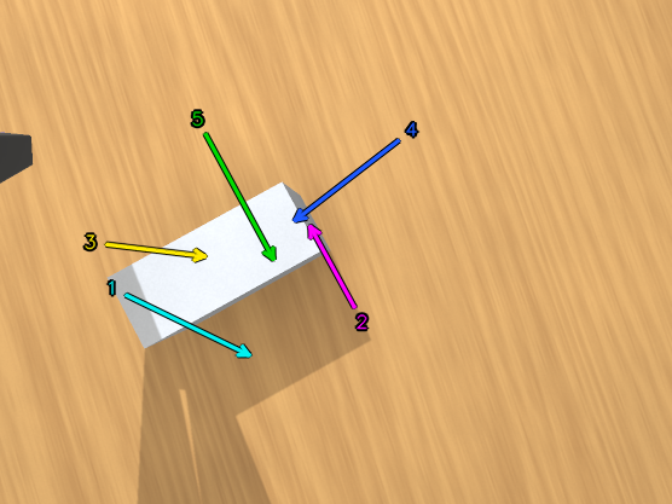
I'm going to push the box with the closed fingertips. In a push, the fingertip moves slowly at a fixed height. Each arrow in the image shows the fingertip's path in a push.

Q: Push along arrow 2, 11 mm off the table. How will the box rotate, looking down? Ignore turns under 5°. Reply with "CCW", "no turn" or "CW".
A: CCW
